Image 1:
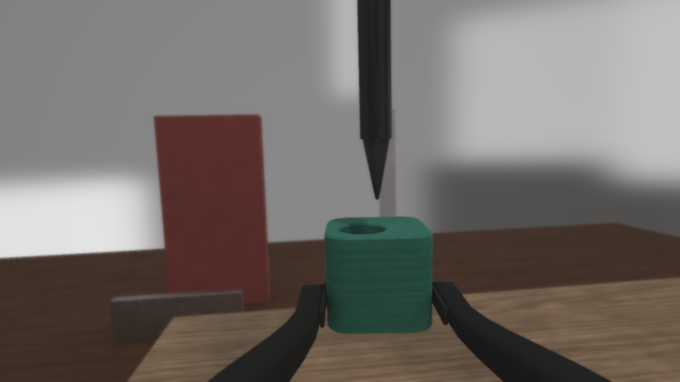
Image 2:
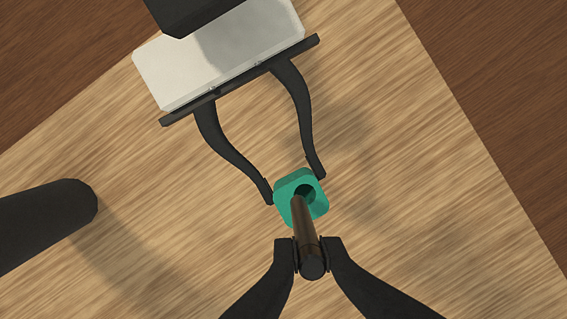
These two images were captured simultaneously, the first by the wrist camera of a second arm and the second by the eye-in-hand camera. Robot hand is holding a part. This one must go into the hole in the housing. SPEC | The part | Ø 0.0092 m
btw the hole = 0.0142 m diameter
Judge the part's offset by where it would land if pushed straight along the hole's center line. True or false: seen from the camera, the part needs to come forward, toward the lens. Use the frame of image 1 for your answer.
False
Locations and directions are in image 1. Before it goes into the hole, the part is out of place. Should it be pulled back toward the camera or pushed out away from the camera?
Pushed out
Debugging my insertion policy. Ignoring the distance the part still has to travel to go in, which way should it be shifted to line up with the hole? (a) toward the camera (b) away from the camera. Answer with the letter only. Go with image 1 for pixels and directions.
b
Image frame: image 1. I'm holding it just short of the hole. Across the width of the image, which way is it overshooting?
To the right.
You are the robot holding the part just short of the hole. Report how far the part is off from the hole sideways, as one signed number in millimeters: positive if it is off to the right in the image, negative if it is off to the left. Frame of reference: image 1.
+4.6 mm
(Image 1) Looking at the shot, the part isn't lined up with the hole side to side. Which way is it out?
Right
